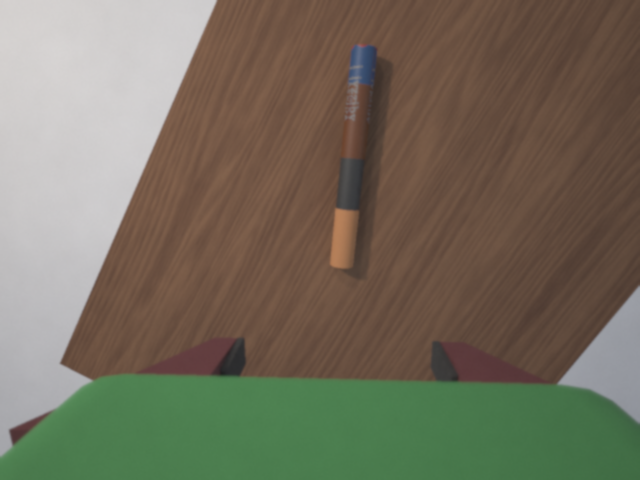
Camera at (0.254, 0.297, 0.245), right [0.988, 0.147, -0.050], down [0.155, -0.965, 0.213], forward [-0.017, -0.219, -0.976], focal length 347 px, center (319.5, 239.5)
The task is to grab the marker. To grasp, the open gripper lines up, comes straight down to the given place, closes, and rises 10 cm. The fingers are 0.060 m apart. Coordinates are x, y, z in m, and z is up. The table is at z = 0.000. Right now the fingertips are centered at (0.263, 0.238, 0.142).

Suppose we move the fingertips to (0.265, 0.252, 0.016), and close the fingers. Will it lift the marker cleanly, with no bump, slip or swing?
No
